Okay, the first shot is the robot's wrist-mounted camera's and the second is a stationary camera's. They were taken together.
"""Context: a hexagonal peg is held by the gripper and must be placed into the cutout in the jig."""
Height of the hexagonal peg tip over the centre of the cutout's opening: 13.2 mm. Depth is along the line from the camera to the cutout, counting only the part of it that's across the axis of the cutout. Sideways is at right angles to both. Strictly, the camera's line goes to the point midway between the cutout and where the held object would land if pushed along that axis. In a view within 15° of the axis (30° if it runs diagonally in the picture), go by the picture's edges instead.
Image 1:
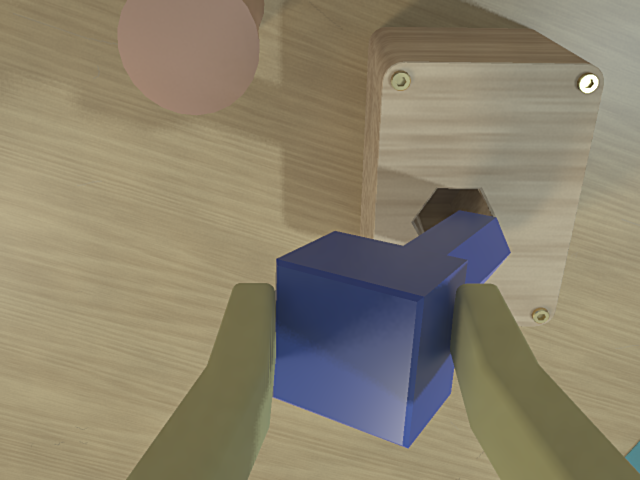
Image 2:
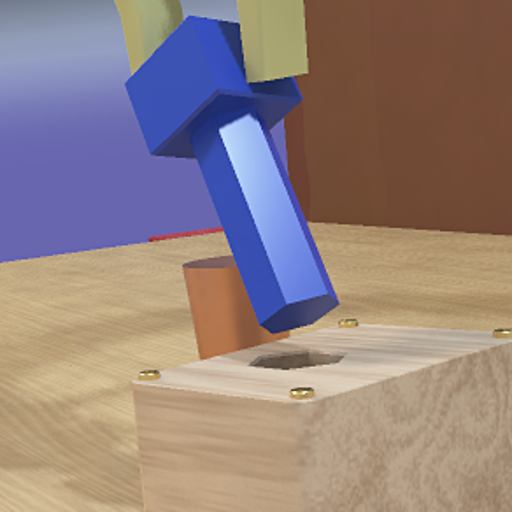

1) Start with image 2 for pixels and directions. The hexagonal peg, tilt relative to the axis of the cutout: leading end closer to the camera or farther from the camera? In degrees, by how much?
Closer, 29°

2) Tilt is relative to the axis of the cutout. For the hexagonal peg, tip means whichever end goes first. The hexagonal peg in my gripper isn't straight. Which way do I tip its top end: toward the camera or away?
Toward the camera.

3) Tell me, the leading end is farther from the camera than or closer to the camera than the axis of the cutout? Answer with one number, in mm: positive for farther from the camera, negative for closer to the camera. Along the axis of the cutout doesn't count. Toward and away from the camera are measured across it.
-4

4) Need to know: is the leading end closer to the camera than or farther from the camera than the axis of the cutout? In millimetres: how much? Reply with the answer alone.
Closer, 4 mm

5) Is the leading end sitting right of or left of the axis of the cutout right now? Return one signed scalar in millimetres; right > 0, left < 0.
2

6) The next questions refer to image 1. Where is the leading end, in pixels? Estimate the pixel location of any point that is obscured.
(473, 244)

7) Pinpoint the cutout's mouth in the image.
(455, 222)

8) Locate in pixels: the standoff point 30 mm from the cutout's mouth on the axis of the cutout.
(473, 266)

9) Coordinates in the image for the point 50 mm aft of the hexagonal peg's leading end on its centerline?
(412, 294)

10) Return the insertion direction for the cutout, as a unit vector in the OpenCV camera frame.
[0.00, -0.46, 0.89]

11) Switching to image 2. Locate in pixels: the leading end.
(299, 314)

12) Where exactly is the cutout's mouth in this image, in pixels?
(297, 359)

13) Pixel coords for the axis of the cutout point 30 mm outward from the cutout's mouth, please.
(288, 253)

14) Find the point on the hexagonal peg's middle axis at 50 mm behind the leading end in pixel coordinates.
(240, 162)

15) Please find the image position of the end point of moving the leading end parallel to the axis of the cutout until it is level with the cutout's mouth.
(303, 361)

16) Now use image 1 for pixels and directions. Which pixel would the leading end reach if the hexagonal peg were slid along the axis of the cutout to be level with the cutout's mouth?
(465, 226)
